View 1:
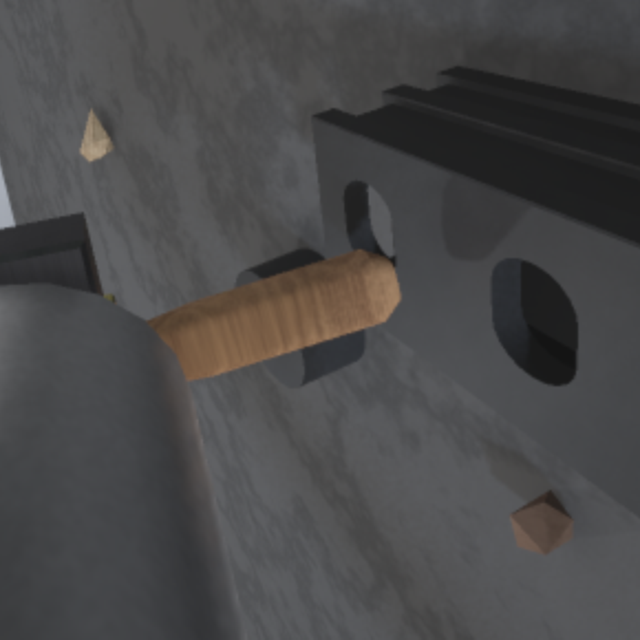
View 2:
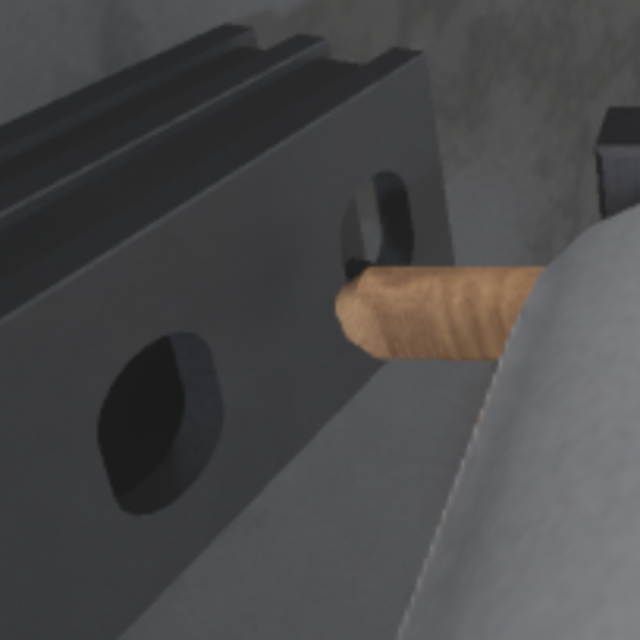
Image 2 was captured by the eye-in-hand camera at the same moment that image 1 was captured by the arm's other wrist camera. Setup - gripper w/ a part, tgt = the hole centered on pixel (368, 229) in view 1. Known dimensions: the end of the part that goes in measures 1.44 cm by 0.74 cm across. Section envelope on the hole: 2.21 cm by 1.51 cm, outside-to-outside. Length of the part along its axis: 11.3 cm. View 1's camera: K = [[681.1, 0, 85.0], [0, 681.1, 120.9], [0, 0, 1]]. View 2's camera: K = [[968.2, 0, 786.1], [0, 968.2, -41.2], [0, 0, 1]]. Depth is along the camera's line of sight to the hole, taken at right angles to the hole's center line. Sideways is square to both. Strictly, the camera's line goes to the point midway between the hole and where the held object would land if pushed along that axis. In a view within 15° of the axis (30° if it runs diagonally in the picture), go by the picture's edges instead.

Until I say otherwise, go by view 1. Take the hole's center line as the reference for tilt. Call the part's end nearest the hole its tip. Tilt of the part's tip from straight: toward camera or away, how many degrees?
Toward, 12°
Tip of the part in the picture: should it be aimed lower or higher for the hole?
higher
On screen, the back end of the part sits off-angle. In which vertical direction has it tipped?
Up
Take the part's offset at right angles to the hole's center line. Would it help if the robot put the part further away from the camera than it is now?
Yes
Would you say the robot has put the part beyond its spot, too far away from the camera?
No
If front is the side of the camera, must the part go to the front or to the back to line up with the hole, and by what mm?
To the back, 11.9 mm.
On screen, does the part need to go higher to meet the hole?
Yes
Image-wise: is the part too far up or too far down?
Too far down
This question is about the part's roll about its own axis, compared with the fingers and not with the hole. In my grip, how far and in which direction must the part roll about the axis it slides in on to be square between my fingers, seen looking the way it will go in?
11° clockwise
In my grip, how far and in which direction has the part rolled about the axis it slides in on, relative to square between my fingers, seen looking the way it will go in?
11° counterclockwise
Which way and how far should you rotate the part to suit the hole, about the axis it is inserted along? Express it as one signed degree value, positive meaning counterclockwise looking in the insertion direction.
-11°
